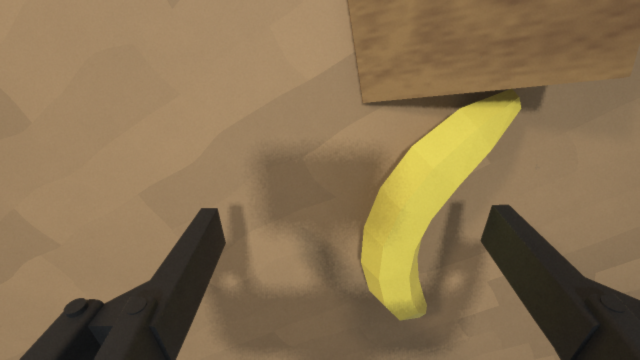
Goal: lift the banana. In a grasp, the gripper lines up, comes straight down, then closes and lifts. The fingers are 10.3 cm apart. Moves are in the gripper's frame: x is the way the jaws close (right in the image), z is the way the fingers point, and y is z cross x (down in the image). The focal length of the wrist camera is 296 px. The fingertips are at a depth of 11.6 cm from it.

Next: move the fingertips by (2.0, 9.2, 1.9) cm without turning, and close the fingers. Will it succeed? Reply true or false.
false

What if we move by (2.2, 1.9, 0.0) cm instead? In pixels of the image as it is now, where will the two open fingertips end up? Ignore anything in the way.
(282, 261) and (528, 260)

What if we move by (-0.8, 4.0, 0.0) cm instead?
(221, 294) and (445, 293)
